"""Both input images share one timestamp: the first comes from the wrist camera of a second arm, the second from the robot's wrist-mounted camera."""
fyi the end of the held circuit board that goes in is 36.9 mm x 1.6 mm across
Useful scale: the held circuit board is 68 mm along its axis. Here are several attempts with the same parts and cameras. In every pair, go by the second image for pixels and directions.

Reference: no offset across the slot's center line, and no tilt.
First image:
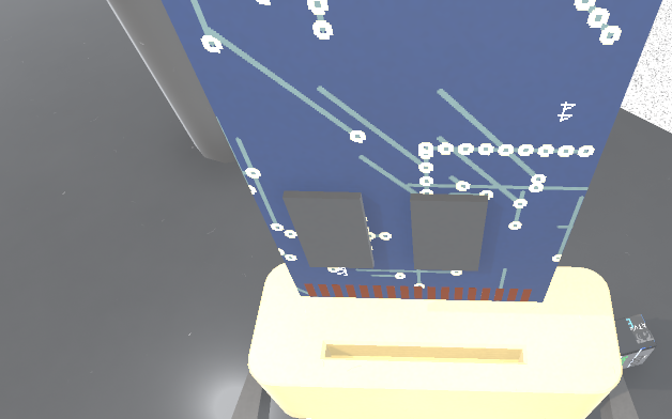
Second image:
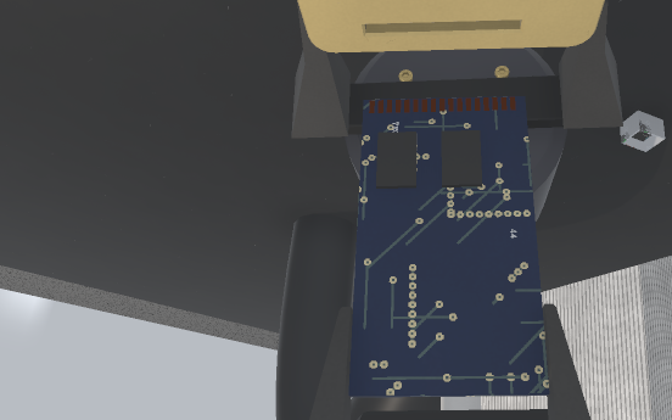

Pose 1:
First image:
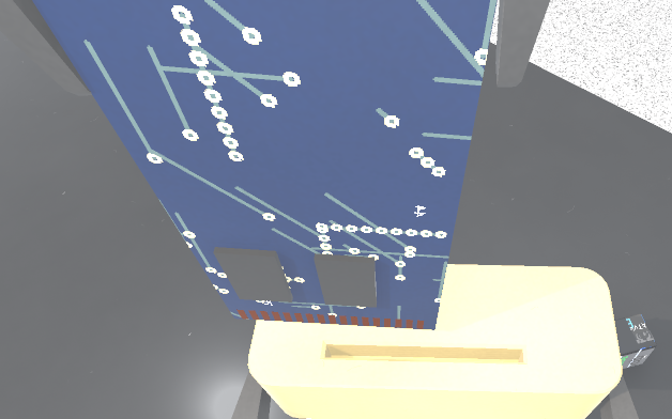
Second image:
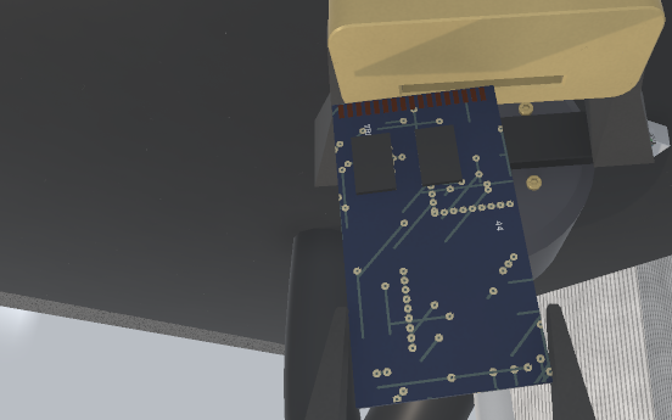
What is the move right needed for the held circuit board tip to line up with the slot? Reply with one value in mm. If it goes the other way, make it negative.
16.2
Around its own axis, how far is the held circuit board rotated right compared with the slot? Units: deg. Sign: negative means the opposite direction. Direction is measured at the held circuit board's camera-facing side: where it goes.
0
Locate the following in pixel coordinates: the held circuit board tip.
[413, 96]
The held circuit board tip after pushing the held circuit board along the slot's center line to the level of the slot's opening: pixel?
[412, 79]

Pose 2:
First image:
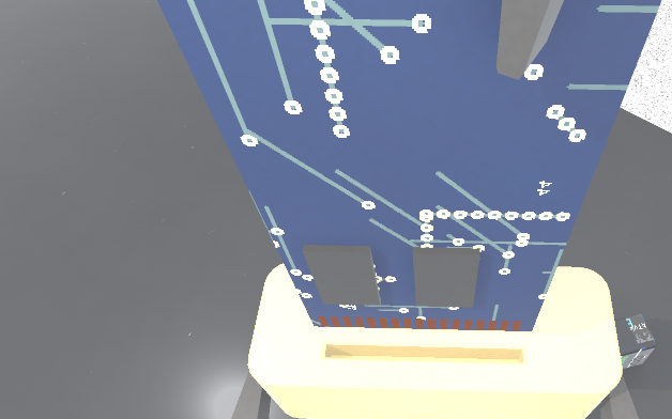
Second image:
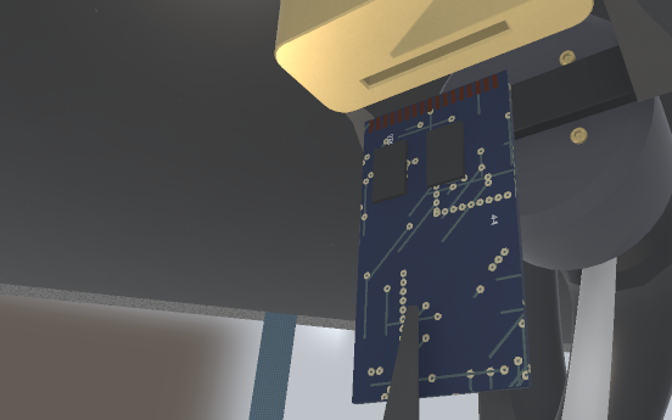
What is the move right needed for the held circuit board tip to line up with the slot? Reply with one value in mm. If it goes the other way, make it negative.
-0.1
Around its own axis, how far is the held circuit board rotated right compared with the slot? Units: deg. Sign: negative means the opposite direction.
0
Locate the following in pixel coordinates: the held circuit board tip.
[433, 98]
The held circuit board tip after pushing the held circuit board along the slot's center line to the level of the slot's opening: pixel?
[432, 58]

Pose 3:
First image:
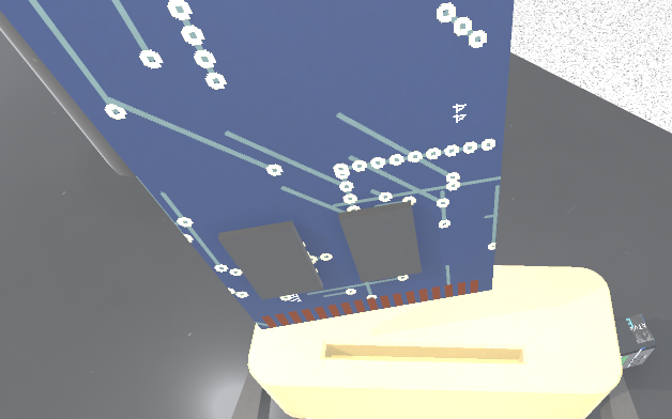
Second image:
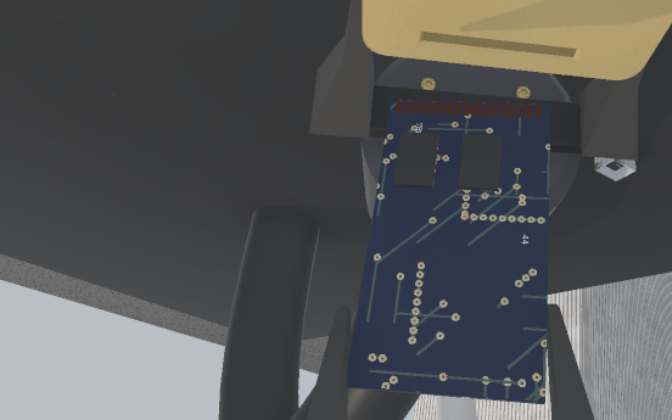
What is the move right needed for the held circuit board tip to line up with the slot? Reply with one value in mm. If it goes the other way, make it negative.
7.1
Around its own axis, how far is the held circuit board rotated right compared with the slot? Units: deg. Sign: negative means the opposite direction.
-11
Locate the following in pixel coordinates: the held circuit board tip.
[470, 103]
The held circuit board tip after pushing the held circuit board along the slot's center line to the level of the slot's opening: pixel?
[470, 44]
